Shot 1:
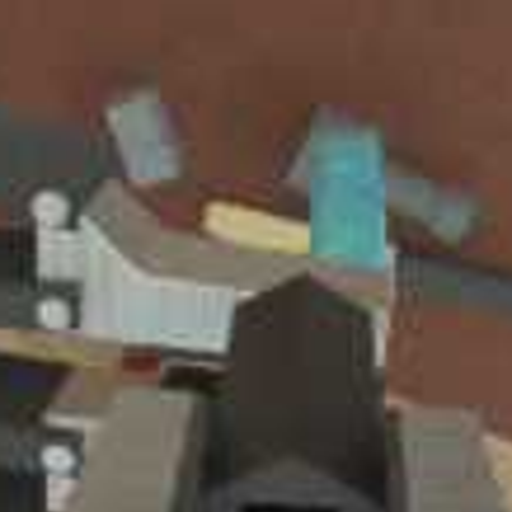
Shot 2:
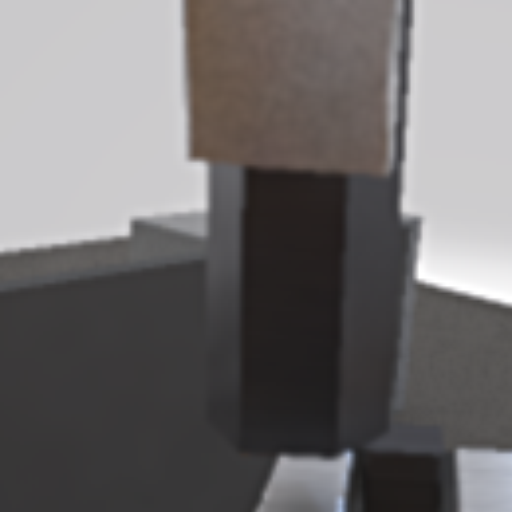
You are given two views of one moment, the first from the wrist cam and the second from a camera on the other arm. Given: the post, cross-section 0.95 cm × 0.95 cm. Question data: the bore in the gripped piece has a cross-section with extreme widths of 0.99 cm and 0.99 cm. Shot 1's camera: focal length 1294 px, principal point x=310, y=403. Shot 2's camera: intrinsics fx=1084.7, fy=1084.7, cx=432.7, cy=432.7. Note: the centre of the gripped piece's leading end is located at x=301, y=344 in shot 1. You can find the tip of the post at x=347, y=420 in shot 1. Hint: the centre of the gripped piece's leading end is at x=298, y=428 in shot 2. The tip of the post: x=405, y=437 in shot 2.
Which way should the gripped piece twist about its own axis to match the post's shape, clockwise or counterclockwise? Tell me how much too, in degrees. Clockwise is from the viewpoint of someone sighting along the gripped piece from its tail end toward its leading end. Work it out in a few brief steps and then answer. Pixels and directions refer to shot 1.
Across its leading end, its midline runs from x=232, y=340 to x=369, y=349
Matched to the post, that would run from x=232, y=340 to x=369, y=349
So it's rolled about 0°
Final answer: 0°

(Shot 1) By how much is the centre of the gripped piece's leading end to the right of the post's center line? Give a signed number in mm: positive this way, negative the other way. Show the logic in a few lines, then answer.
Leading end at x=301, y=344, post at x=347, y=420
Gap along the axis ≈ 3.0 mm
Pushed straight on, it lands at x=301, y=335
Its miss has a component of 47.9 px left
Scale that way ≈ 7.35 px/mm
Offset = 47.9 / 7.35 = 6.5 mm
Final answer: -6.5

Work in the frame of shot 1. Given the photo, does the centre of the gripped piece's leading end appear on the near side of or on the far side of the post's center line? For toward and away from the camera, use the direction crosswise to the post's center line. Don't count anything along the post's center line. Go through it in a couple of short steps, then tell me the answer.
Shot 1: leading end at x=301, y=344, post at x=347, y=420
Shot 2: leading end at x=298, y=428, post at x=405, y=437
Let g be the gap along the axis, d the offset away from shot 1's camera, and s the offset to the right in shot 1
s ≈ -6.5 mm
In shot 1 it looks -10.0 mm out along the axis: 0.47 g + 0.88 d + 0.03 s = -10.0
In shot 2 it looks 0.2 mm out along the axis: 0.93 g + 0.02 d + 0.36 s = 0.2
Solving: g = 3.0 mm, d = -12.7 mm
Final answer: Near side
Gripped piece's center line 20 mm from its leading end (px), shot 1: x=296, y=416
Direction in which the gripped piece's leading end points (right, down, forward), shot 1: [0.02, -0.46, 0.89]
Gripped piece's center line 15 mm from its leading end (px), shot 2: x=301, y=302
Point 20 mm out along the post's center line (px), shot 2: x=415, y=277
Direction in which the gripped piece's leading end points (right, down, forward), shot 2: [-0.07, 0.93, 0.36]
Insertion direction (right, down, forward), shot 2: [-0.07, 0.93, 0.36]
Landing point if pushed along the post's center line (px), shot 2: x=297, y=452
